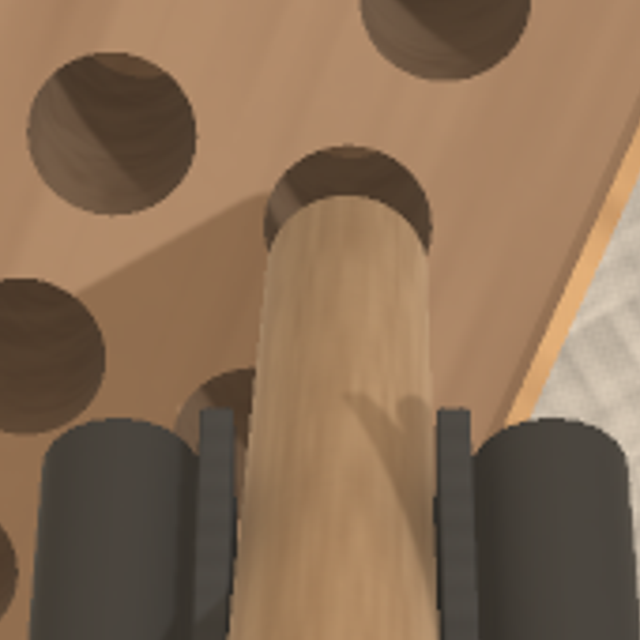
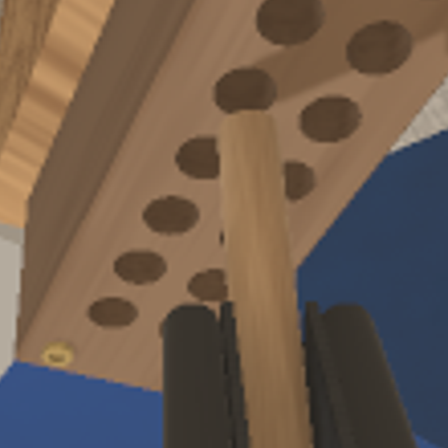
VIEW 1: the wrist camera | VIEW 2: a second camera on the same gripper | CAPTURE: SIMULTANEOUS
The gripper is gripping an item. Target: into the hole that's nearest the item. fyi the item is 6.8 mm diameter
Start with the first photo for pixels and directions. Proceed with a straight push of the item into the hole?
Yes. It's lined up and straight, so slide it straight in.
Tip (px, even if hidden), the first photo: [346, 266]
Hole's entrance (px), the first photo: [347, 226]
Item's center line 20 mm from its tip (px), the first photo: [341, 429]
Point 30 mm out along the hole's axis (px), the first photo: [343, 471]
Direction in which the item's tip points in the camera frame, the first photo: [0.01, -0.32, 0.95]
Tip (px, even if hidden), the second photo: [247, 127]
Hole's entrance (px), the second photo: [245, 92]
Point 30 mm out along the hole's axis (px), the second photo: [260, 295]
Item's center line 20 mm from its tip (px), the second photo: [259, 263]
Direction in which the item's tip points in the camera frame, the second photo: [-0.01, -0.82, 0.57]
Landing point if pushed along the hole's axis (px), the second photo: [245, 92]
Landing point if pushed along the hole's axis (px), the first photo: [347, 226]
